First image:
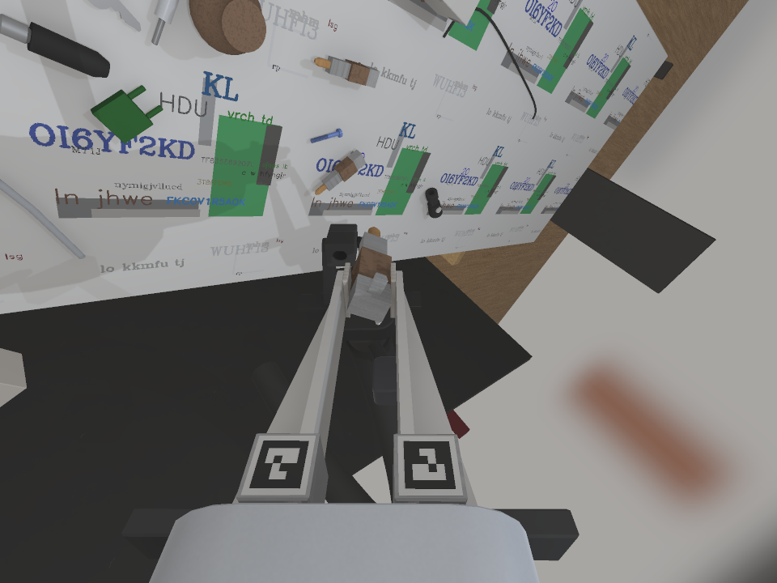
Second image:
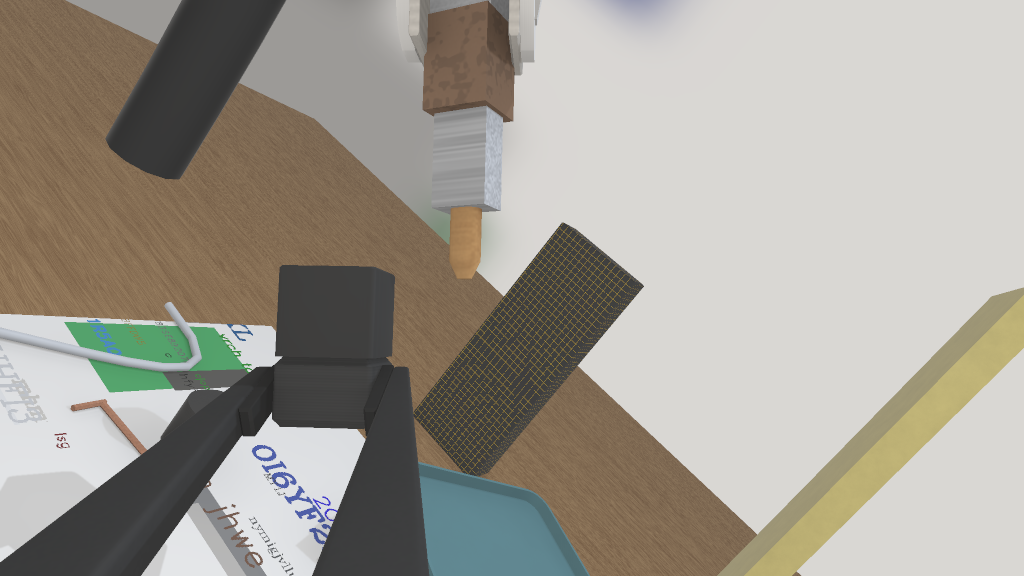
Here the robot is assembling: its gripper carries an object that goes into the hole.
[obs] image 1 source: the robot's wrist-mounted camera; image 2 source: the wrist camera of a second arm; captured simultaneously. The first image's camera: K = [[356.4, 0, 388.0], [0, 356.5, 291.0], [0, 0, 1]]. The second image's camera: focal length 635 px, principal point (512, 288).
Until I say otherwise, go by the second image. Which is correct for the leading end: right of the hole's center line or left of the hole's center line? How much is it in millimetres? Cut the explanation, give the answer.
Right, 25.5 mm
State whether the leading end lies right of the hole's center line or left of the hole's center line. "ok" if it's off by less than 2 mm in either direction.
Right
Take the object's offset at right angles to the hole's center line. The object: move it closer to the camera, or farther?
Closer
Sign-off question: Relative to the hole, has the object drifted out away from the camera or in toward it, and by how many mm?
Out away from the camera, 13.9 mm
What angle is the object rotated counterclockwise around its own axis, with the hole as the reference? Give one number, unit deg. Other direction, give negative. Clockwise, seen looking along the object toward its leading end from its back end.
-22.1
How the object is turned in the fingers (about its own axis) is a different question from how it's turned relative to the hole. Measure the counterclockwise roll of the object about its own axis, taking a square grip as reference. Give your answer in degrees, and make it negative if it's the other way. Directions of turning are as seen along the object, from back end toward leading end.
-22.1
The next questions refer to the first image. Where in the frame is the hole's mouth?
(339, 255)
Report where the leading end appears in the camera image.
(374, 228)
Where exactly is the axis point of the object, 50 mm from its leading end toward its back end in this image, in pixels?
(370, 276)
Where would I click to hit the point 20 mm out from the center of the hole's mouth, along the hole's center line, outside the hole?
(336, 273)
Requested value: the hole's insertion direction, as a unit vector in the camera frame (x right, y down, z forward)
[0.00, -0.60, 0.80]
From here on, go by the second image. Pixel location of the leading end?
(464, 278)
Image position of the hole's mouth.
(340, 270)
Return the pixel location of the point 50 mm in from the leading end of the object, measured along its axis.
(470, 62)
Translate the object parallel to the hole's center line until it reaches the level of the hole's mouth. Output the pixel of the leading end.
(464, 280)
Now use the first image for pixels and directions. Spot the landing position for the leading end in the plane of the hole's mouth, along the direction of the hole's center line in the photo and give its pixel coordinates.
(374, 228)
